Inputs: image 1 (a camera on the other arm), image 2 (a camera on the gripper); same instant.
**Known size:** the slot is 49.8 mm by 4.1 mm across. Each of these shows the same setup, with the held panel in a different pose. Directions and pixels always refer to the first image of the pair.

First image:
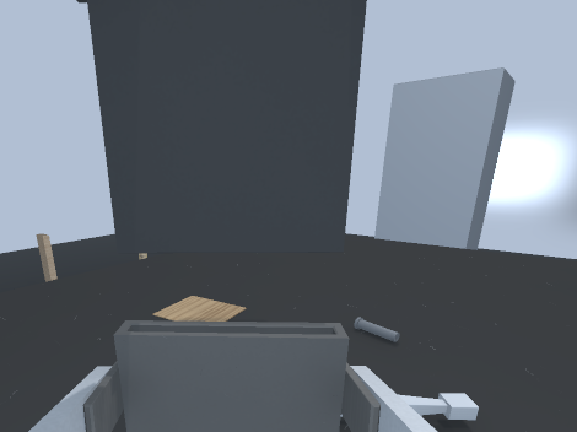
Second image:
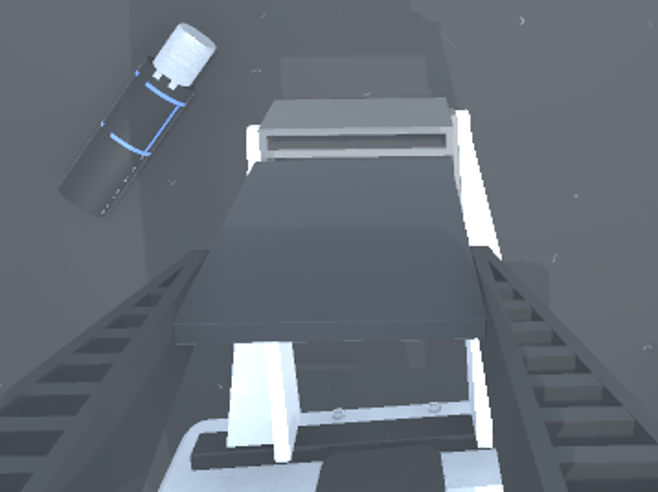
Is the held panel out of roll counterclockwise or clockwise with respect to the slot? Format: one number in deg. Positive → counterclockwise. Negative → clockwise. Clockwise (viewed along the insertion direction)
0

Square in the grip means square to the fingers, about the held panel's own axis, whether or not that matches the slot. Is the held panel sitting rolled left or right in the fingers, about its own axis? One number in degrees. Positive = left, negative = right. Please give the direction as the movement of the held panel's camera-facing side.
0

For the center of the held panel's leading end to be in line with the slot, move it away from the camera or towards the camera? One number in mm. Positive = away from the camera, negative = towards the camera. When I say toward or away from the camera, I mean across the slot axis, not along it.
0

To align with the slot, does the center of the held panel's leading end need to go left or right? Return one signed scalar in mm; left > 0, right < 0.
0

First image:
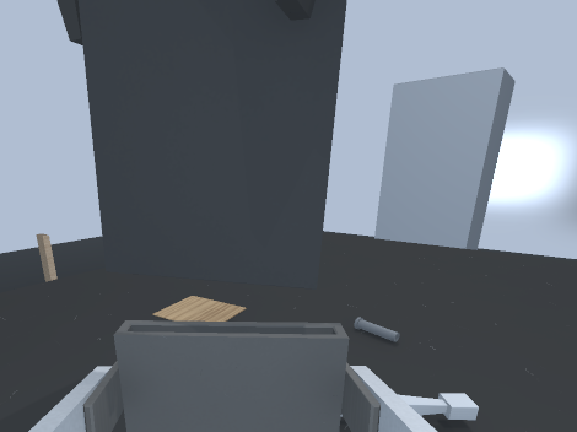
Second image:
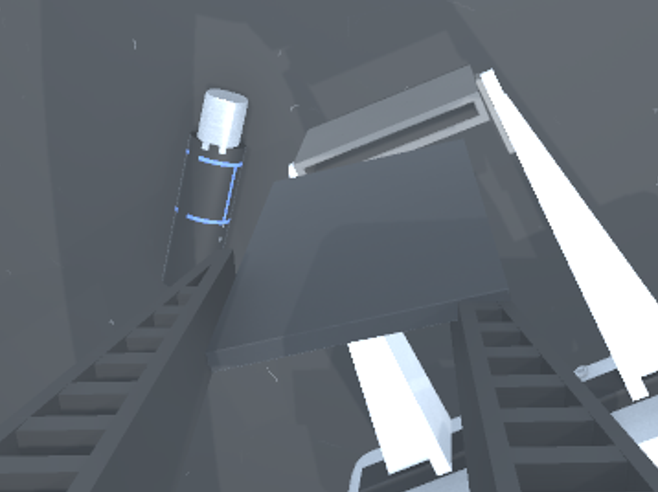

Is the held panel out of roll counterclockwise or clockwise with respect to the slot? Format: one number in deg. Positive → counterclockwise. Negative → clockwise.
-10

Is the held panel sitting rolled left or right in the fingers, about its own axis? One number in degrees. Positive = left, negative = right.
-13

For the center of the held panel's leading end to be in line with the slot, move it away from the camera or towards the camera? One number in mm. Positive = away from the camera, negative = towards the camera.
-1

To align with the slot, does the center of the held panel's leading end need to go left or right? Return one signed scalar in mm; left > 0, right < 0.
-5

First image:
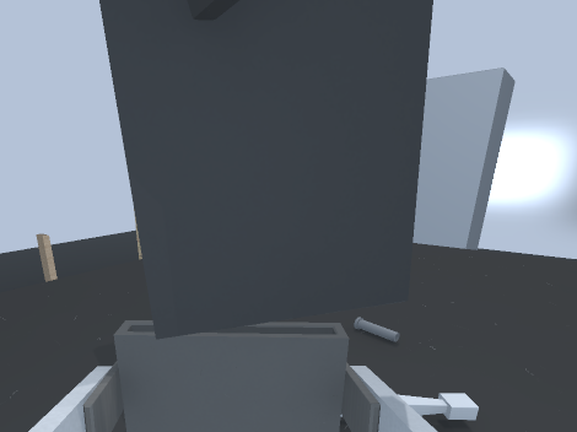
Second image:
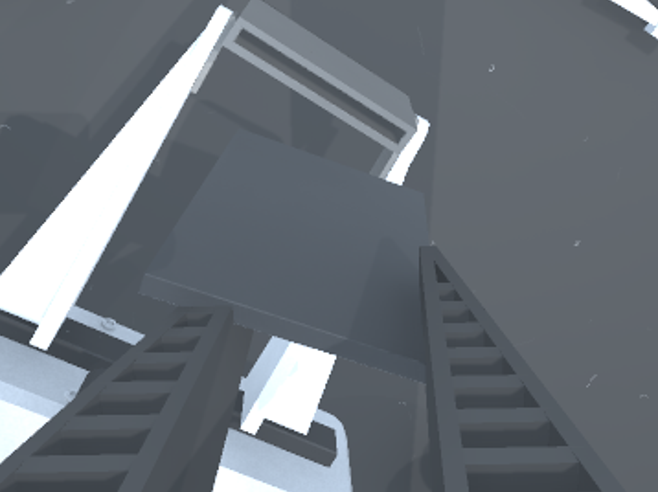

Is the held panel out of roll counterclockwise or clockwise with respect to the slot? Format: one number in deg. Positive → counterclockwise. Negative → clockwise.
14

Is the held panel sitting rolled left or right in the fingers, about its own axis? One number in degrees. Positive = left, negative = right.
22

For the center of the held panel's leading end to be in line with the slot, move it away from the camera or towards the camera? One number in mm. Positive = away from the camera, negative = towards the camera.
14

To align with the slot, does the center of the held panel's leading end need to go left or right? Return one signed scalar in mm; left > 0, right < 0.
12

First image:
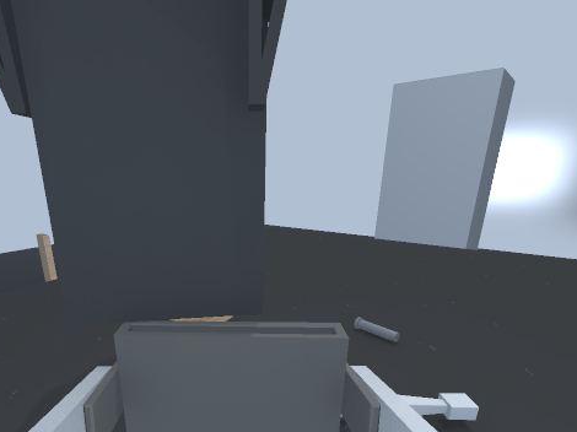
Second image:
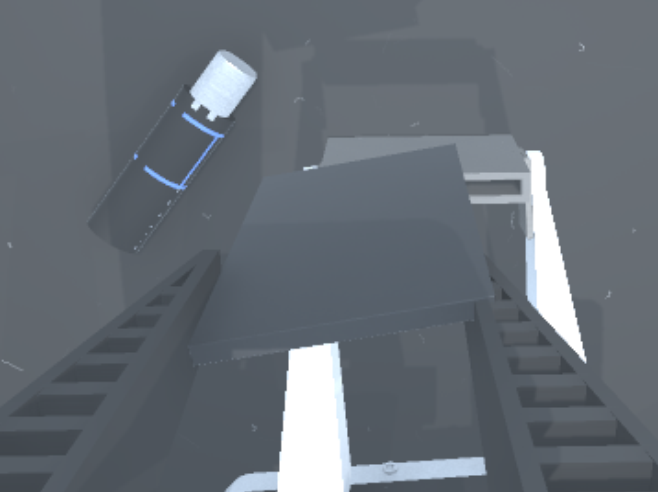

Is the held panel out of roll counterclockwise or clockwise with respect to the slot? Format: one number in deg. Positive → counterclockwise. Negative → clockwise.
10

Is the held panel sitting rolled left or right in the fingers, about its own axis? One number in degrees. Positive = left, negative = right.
-10

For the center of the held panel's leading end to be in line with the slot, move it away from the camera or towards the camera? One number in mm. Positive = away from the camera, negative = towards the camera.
-9

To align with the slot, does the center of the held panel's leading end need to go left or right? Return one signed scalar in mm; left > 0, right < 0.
-15
